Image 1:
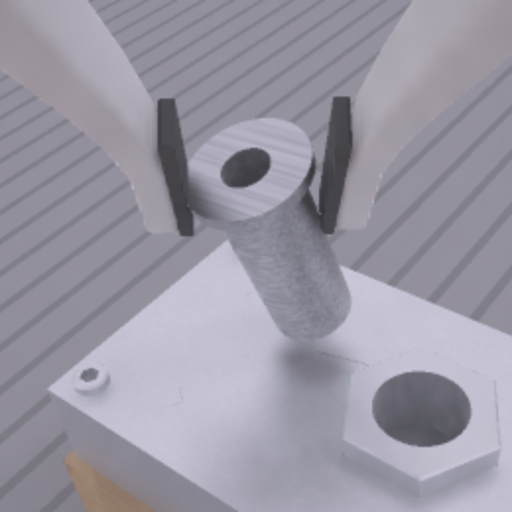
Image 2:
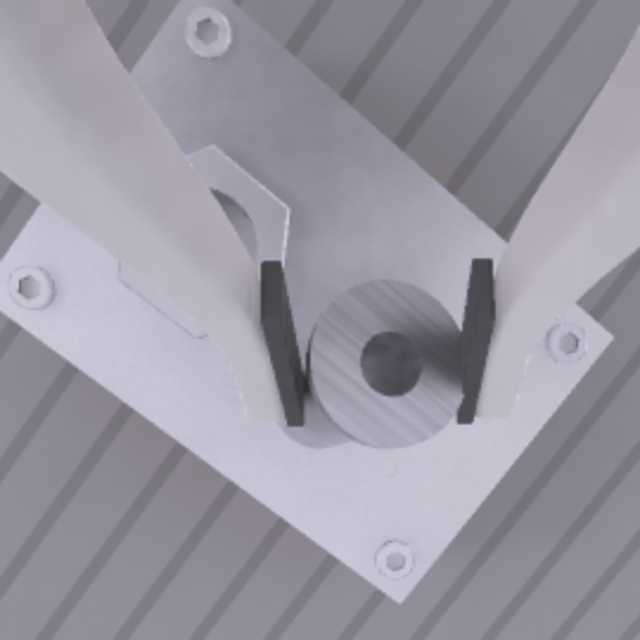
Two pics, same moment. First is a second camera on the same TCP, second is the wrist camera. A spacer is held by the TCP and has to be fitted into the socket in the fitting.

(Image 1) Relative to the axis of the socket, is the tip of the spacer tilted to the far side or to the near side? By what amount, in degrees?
12° to the far side
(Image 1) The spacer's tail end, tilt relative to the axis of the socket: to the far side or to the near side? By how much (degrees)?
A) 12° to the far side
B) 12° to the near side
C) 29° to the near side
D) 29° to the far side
B
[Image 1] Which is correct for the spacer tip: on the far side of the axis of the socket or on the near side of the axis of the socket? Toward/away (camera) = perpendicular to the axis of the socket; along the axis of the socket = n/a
far side
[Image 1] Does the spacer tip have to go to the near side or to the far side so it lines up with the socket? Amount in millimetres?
20.3 mm to the near side
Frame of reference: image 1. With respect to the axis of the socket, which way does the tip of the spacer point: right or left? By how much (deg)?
12° right
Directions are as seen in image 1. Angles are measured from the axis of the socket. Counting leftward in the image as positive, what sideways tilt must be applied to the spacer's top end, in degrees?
-12°
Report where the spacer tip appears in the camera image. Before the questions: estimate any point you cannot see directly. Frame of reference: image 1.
[311, 306]
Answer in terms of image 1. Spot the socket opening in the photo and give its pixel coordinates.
[421, 407]
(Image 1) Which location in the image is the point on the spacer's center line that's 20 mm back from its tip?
[276, 232]
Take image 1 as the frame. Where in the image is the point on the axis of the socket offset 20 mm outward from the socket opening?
[429, 311]
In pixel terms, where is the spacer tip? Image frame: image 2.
[318, 401]
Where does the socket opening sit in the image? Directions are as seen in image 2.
[203, 243]
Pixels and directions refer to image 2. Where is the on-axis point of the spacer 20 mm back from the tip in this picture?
[356, 381]
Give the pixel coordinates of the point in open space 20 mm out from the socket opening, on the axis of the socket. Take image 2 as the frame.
[186, 229]
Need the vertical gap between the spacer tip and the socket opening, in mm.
2.2
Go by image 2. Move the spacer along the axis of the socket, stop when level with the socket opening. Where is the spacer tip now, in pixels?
[317, 400]
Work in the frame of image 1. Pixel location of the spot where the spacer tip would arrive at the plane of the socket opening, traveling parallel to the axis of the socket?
[312, 315]
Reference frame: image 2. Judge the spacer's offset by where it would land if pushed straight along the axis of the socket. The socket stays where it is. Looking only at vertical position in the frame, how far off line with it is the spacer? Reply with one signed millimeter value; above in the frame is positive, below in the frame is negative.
-21.8 mm
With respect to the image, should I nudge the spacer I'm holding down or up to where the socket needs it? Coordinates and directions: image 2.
up
